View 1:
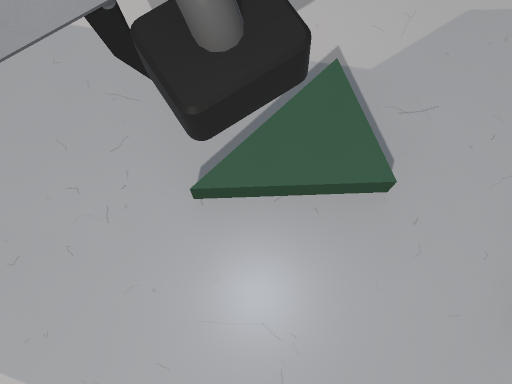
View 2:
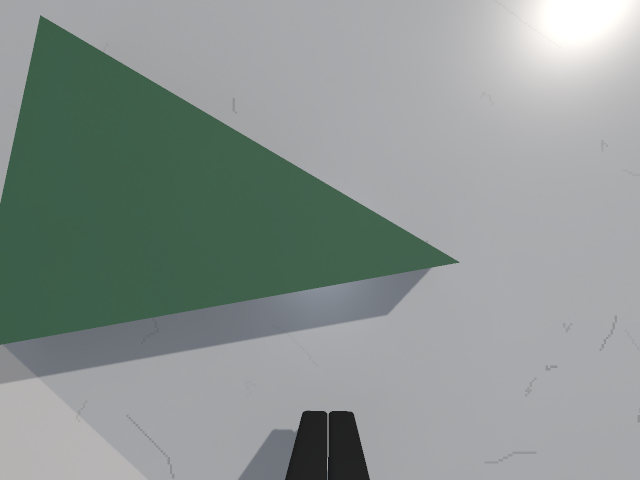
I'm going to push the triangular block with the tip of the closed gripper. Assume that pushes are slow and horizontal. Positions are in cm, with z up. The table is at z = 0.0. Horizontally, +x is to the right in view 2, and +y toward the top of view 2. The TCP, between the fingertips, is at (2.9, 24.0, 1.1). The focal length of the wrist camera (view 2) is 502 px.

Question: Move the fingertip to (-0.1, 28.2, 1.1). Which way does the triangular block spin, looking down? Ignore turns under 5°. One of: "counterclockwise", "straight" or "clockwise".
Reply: straight

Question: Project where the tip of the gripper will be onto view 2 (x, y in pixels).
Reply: (182, 236)

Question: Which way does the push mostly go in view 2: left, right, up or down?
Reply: up

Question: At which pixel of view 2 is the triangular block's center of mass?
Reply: (171, 212)
